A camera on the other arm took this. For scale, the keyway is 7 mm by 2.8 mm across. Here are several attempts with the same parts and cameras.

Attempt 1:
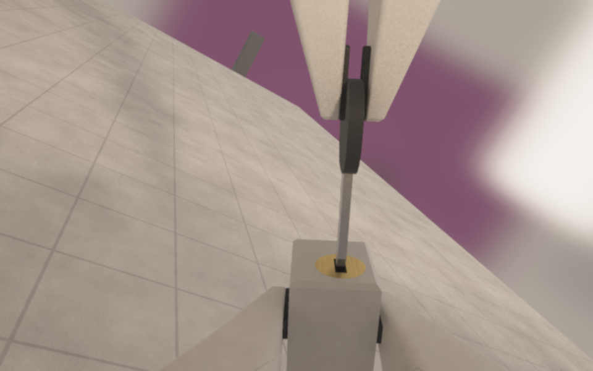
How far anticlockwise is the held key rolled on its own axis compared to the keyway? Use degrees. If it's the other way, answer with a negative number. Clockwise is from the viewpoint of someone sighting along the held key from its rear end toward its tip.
0
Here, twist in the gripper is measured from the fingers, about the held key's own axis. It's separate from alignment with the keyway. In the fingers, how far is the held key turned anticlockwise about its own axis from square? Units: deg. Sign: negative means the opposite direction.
0
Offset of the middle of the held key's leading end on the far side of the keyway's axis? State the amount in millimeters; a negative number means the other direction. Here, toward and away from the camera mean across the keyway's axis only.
0
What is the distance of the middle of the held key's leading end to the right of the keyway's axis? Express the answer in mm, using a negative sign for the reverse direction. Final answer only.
0
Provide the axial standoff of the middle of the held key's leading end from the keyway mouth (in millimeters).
0 mm

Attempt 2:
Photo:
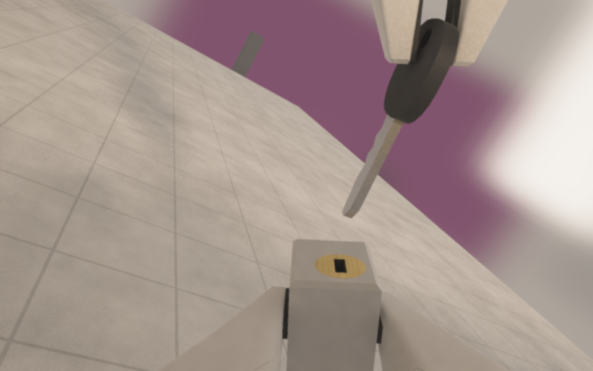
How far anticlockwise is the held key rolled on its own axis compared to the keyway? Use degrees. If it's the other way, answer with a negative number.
+5
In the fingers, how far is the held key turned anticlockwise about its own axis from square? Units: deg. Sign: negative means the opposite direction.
+5
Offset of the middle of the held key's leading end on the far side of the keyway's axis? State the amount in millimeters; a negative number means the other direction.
-5
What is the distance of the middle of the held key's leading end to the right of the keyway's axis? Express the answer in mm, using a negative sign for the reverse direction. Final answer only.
+1
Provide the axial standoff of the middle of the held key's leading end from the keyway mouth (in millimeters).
15 mm

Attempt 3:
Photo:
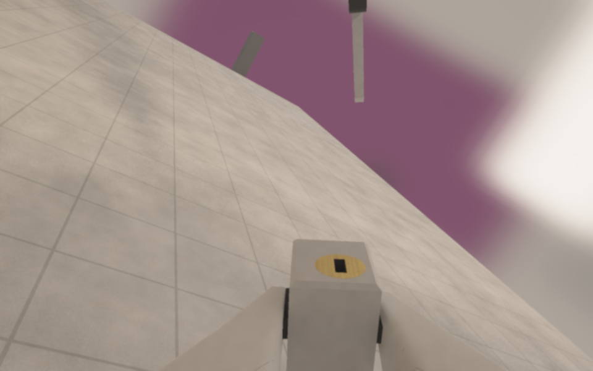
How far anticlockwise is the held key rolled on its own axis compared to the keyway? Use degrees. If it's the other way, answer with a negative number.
-4
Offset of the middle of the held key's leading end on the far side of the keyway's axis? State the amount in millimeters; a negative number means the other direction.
+6
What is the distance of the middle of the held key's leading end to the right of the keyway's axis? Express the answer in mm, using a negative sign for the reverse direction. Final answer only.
+1
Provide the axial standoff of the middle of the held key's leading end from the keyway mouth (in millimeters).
39 mm

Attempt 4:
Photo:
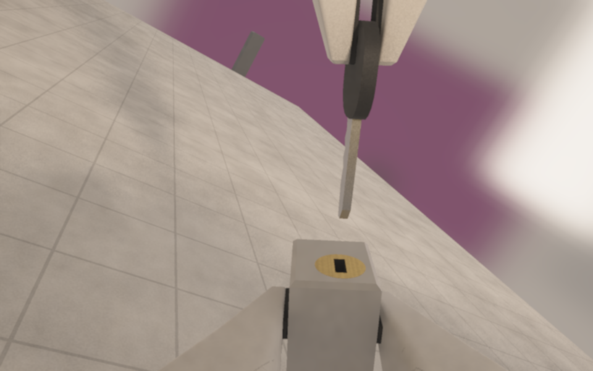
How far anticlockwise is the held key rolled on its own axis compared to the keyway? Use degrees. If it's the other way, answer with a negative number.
+5
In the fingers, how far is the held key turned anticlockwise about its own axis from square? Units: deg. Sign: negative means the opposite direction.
0
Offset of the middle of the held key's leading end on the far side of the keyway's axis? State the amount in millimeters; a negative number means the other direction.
+1
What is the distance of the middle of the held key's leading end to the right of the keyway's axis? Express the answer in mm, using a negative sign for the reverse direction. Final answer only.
0
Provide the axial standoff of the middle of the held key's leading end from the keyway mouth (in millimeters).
12 mm

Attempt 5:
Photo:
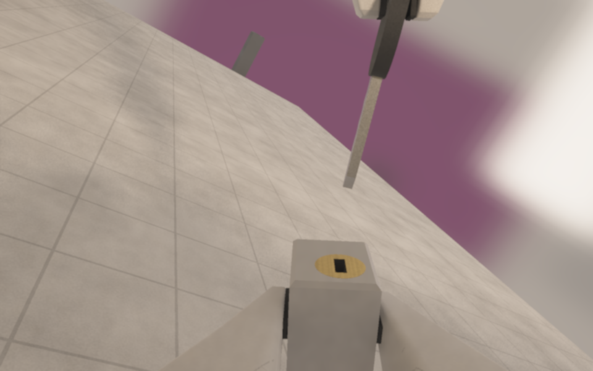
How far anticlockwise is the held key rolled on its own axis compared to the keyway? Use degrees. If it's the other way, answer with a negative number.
-5
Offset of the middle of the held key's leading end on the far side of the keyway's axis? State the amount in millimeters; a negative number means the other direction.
-5
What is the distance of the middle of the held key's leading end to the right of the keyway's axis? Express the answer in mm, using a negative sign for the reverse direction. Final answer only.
0
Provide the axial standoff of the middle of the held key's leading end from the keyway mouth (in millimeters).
21 mm

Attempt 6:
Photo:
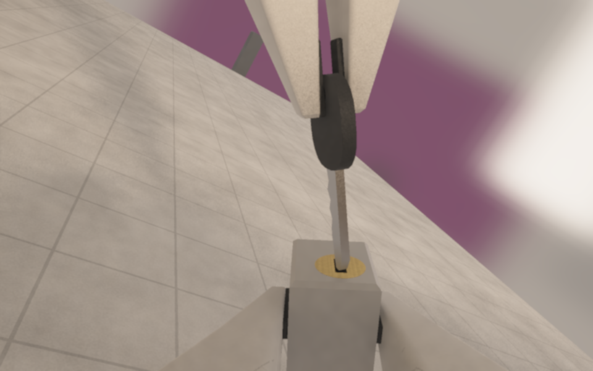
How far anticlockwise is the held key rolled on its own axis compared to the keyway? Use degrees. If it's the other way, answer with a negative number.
+17
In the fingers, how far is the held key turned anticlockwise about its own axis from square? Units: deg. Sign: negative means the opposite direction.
+4
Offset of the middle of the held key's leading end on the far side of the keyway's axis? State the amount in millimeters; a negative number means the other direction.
-4
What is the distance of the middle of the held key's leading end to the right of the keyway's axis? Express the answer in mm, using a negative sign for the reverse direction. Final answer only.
0
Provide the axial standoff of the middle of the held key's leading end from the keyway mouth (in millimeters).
2 mm

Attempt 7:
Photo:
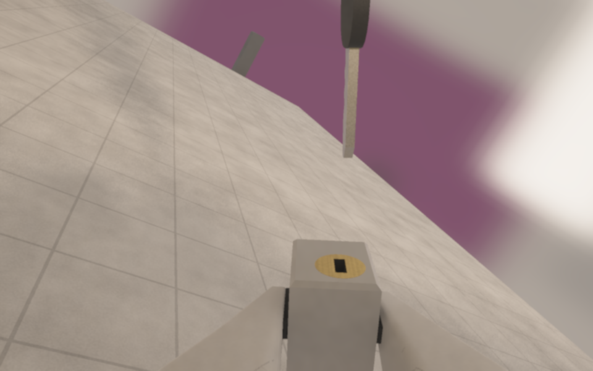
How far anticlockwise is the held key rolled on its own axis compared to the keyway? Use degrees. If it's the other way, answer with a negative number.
+3
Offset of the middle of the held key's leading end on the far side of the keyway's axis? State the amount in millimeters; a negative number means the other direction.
+1
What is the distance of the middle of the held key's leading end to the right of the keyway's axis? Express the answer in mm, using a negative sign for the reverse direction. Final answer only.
0
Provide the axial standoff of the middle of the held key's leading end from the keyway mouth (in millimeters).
27 mm
